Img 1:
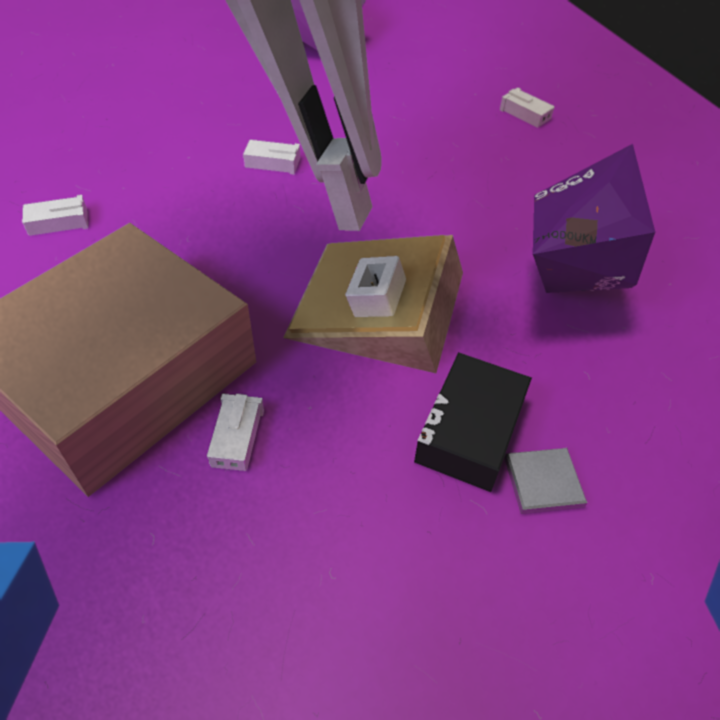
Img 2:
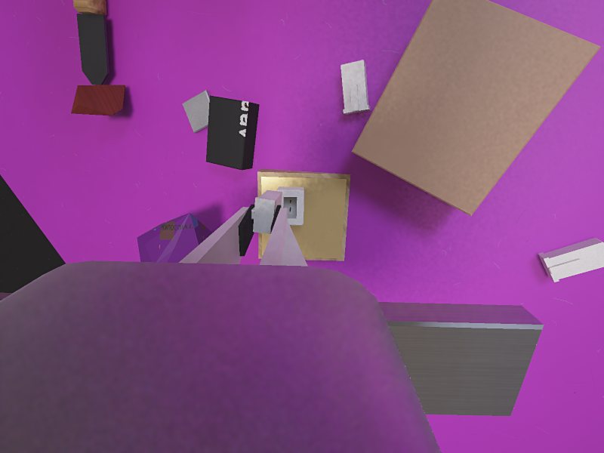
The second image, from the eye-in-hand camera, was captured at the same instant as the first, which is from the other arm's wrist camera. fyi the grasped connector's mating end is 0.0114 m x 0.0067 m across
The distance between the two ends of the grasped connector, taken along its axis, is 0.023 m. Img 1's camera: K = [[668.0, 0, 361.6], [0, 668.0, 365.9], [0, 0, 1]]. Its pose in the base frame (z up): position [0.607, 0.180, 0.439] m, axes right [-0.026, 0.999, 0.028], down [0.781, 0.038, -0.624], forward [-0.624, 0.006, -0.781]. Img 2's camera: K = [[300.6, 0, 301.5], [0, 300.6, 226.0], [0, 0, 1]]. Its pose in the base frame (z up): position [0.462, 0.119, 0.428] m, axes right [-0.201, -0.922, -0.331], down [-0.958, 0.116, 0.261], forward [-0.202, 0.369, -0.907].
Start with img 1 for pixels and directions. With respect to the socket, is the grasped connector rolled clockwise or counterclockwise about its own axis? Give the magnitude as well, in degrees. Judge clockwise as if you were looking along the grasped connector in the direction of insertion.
5 degrees clockwise
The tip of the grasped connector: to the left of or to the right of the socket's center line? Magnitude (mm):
1.4 mm right
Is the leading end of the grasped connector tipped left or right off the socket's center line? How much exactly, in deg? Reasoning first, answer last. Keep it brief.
Leading end at (356, 219)
20 mm back along its center line: (339, 160)
If it were straight, that would be at (334, 160)
The difference has a component of 4.2 px right
At about 3.59 px/mm, that's 4.2 / 3.59 = 1.2 mm
Its rear end leans asin(1.2 / 20) = 3° that way, so its leading end points left
Answer: 3 degrees left
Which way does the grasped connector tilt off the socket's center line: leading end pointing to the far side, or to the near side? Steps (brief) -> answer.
Leading end at (356, 219)
20 mm back along its center line: (339, 160)
If it were straight, that would be at (334, 160)
The difference has a component of 1.3 px to the near side
At about 1.69 px/mm, that's 1.3 / 1.69 = 0.8 mm
Its rear end leans asin(0.8 / 20) = 2° that way, so its leading end points to the far side
Answer: far side
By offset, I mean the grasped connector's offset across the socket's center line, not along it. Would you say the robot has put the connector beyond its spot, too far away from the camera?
No
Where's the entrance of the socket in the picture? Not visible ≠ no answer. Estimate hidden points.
(372, 275)
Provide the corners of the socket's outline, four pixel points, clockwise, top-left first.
(367, 264), (386, 263), (377, 286), (357, 287)
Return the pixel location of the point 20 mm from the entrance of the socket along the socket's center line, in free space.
(354, 227)
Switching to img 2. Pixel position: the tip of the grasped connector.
(273, 203)
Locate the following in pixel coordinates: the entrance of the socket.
(290, 207)
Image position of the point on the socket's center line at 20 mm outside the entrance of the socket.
(288, 217)
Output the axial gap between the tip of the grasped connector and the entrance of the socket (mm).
29.4
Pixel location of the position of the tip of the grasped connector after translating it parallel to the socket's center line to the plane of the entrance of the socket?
(278, 191)
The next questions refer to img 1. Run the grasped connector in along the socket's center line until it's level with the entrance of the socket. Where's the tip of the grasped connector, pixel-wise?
(382, 291)
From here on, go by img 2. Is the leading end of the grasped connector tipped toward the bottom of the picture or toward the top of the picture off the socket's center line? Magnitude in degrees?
0 degrees
